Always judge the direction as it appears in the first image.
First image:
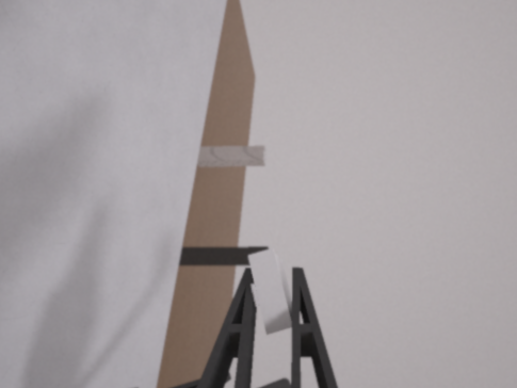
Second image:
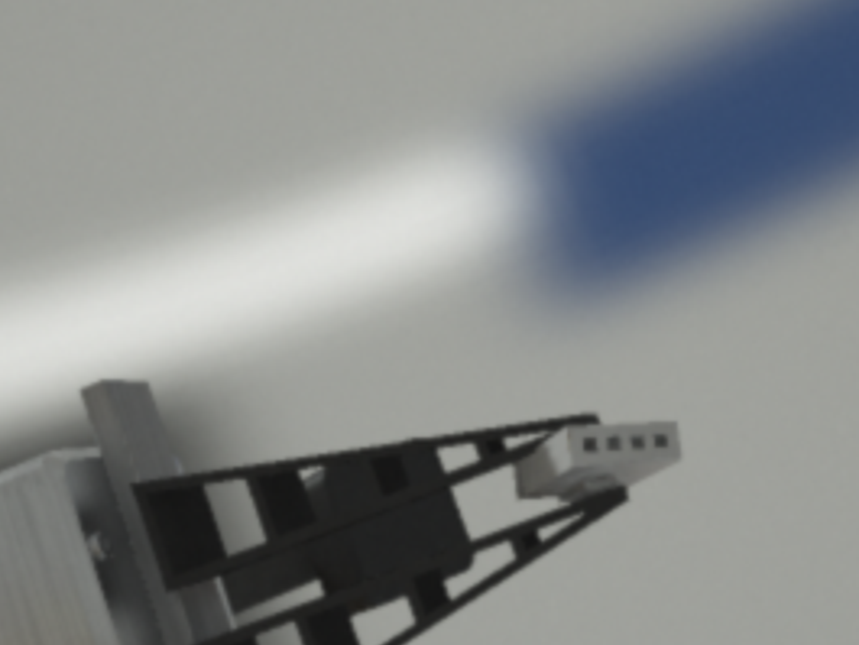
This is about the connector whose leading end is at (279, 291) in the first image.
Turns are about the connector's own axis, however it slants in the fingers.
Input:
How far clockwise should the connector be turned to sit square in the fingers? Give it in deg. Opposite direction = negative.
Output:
+16

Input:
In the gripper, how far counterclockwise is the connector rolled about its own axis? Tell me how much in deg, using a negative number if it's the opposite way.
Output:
+16
